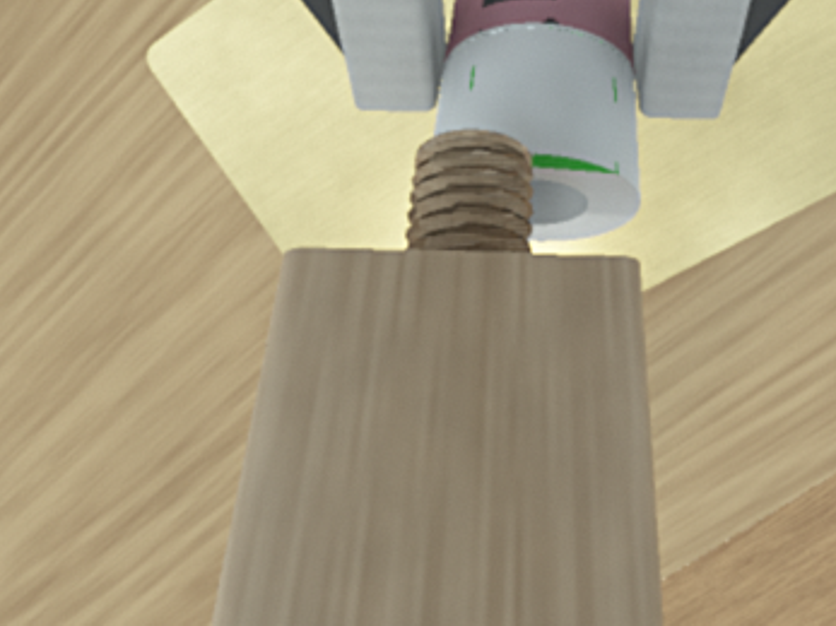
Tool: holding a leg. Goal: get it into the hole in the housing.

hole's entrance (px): [532, 203]
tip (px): [474, 156]
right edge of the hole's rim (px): [588, 206]
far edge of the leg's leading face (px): [474, 182]
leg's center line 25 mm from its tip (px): [452, 517]
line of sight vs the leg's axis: 62°
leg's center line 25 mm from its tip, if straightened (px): [435, 517]
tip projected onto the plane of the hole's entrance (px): [474, 152]

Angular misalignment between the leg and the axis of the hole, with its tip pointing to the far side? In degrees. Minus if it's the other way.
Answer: +1

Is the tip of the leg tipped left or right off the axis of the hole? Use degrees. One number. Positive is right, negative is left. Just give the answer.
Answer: -2

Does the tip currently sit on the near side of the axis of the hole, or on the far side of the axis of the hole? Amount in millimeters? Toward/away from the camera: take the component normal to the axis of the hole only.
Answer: near side, 9.6 mm

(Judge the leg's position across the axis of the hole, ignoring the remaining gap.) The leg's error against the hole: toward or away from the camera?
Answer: Toward
